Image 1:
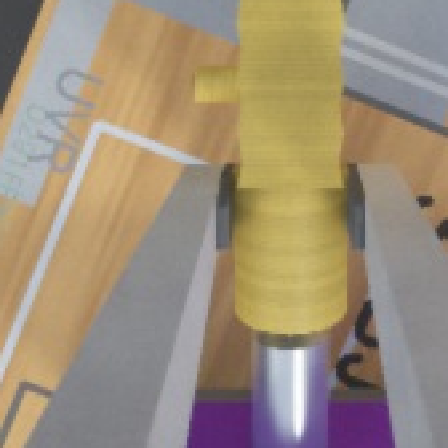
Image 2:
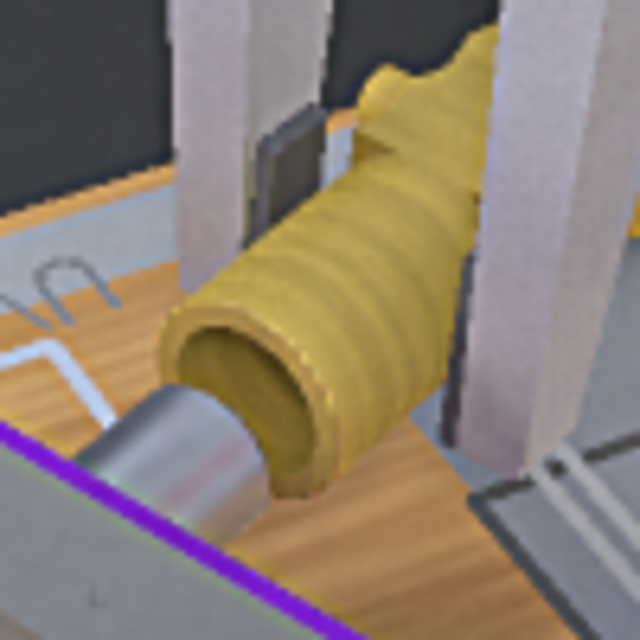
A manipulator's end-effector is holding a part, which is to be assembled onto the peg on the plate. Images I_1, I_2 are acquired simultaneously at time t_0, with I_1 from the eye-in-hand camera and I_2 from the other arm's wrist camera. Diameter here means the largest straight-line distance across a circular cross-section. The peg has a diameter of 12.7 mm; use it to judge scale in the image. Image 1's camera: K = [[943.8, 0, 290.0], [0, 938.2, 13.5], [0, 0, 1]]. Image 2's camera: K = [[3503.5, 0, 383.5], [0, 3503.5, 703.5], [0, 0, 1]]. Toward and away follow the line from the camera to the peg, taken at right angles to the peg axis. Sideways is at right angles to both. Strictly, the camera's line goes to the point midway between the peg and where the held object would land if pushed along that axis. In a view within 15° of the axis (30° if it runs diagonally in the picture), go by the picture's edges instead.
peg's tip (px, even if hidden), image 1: [290, 319]
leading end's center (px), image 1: [290, 308]
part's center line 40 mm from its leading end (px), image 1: [290, 64]
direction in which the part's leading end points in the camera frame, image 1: [0.00, 0.99, 0.15]
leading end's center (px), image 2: [246, 402]
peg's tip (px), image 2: [219, 443]
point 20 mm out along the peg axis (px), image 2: [373, 312]
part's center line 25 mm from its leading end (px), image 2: [434, 242]
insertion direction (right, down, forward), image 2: [-0.58, 0.57, -0.58]
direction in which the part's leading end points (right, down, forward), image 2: [-0.58, 0.57, -0.58]
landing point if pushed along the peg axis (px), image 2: [222, 422]
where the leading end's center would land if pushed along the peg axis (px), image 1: [290, 325]

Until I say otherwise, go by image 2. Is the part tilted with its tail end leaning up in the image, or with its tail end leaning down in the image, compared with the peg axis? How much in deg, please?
0.0°

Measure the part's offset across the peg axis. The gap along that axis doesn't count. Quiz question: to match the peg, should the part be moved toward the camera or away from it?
Away from it

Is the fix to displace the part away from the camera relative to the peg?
Yes

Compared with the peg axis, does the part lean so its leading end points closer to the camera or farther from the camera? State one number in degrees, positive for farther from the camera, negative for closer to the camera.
0.0
